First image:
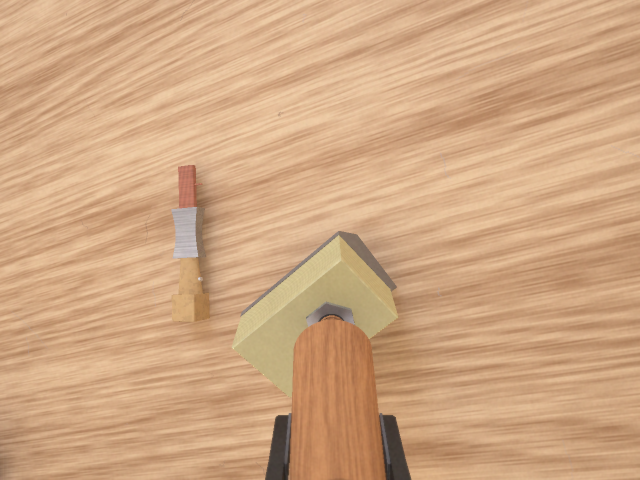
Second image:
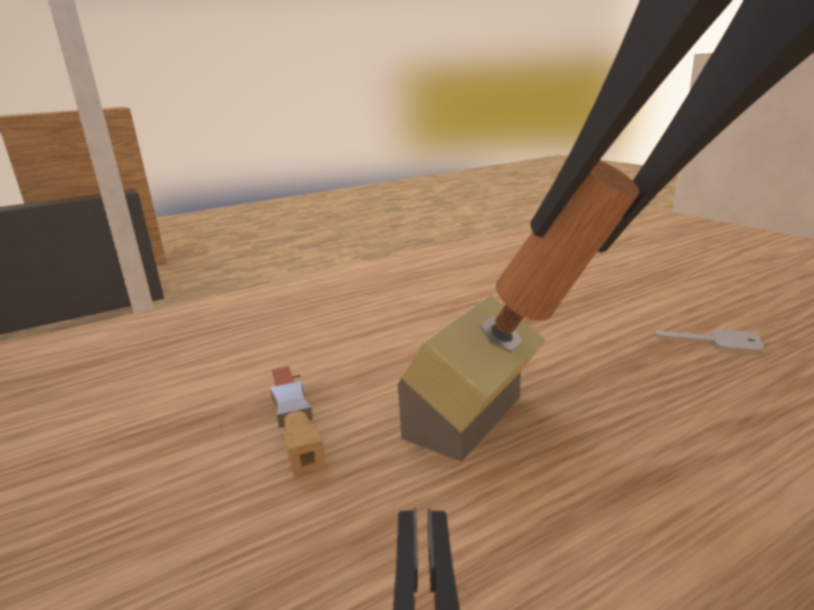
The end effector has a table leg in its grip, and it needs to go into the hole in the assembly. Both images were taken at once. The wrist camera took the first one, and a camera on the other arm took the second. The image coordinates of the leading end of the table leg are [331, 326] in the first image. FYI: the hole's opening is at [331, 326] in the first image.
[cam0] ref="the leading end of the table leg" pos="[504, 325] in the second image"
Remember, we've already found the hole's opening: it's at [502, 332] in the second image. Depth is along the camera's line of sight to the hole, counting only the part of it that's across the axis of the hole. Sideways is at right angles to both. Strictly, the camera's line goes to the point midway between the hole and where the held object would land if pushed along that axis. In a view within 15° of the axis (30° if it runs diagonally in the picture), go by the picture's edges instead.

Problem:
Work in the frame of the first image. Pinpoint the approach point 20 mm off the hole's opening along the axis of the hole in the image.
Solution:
[332, 357]
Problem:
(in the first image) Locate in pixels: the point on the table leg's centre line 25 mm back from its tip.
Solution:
[333, 366]
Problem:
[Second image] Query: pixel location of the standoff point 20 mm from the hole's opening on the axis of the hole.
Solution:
[524, 301]
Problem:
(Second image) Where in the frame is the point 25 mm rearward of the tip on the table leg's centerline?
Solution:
[533, 285]
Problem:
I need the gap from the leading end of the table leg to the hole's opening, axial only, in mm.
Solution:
2.8
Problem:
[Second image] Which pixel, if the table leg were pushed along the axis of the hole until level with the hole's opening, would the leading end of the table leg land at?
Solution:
[501, 330]
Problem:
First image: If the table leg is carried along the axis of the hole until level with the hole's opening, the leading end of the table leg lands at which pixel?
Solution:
[331, 322]
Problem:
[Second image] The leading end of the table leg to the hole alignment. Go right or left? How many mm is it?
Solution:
1.1 mm right
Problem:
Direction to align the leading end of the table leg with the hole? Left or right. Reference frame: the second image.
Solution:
right
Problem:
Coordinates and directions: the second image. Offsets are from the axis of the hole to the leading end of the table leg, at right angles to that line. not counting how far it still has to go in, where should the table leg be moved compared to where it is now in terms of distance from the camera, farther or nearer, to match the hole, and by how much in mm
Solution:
nearer, 1.4 mm
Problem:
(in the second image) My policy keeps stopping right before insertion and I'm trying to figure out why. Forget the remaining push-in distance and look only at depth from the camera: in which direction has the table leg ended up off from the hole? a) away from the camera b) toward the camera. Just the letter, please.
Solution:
a
